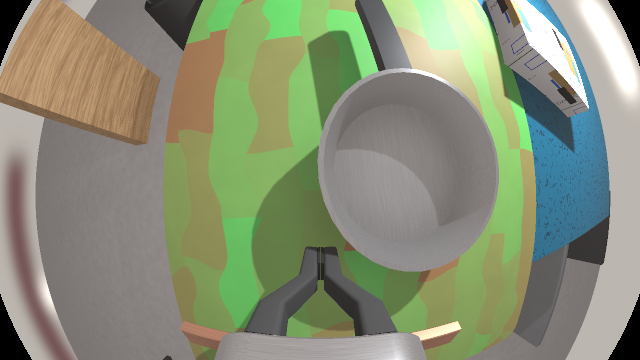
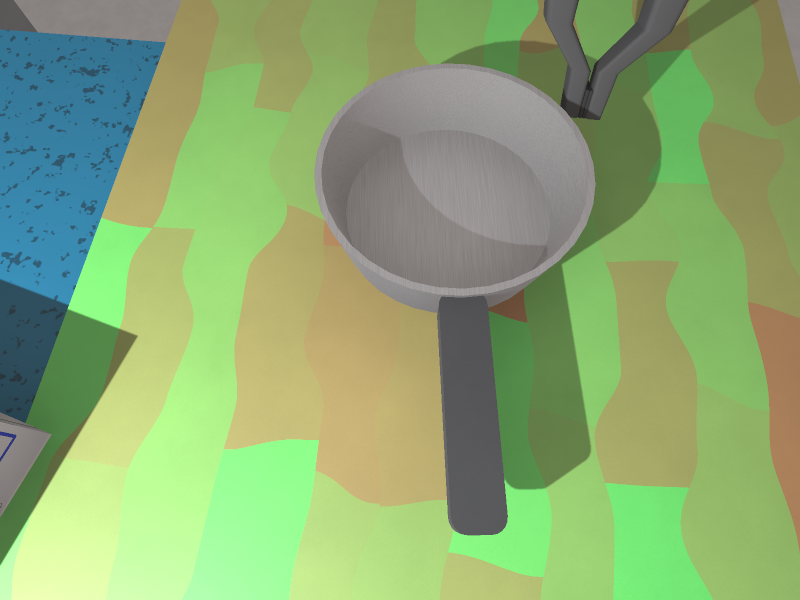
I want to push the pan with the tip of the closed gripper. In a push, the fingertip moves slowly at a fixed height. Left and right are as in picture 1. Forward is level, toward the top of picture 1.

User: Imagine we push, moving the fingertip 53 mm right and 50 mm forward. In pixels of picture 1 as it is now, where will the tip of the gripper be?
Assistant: (397, 181)

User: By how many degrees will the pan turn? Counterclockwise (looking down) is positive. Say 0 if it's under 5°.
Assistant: 0
